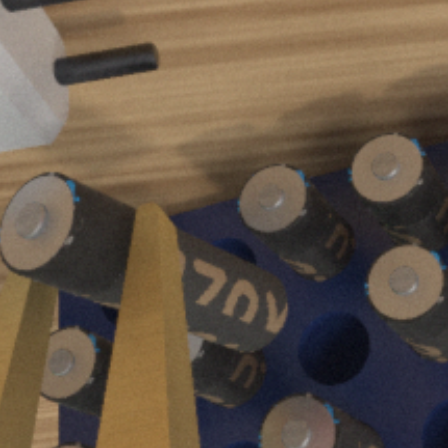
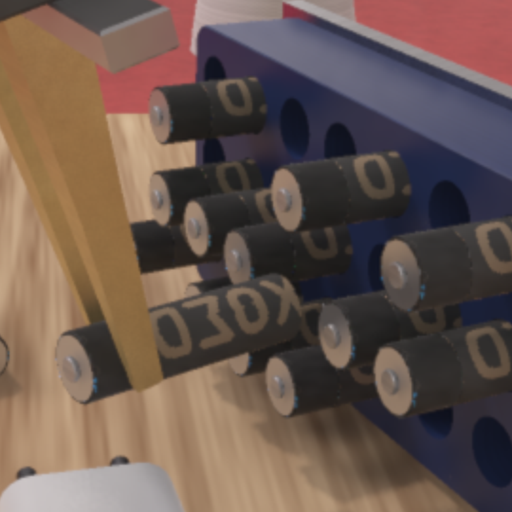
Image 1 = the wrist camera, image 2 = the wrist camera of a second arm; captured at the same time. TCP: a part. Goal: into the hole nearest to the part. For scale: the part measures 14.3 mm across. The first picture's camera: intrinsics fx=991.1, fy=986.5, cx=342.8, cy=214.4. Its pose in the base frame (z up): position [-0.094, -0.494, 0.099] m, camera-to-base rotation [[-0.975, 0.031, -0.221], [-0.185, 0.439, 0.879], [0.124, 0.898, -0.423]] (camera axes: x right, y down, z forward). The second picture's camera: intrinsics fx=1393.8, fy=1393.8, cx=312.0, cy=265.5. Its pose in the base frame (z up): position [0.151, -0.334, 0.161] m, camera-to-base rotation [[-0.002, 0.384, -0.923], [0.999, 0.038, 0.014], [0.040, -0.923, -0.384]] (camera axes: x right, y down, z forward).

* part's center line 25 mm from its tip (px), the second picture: (183, 335)
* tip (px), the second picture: (281, 306)

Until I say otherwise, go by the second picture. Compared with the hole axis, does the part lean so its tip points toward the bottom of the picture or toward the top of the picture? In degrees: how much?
up, 5 deg

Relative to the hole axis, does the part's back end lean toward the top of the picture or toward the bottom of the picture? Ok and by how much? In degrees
down, 5 deg
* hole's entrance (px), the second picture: (385, 276)
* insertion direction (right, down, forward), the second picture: [0.87, -0.16, 0.47]
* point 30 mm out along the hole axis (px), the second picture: (265, 299)

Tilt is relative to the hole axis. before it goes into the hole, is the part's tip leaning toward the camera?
no

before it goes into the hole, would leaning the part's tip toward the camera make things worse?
no
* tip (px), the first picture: (253, 311)
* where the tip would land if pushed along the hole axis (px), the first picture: (312, 352)
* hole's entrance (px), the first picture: (333, 347)
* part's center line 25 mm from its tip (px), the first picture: (159, 272)
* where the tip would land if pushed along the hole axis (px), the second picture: (396, 284)

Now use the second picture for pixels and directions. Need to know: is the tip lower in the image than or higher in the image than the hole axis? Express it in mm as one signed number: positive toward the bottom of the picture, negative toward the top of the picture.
2.1

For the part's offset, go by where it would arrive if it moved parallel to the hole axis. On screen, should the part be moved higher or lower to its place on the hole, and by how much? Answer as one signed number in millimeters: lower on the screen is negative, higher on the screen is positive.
+2.1 mm

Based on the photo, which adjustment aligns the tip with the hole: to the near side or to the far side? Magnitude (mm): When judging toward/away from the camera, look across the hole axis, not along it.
far side, 4.0 mm

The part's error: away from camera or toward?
Toward the camera.

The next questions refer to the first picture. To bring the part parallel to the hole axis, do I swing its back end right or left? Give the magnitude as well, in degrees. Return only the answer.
right, 11 deg
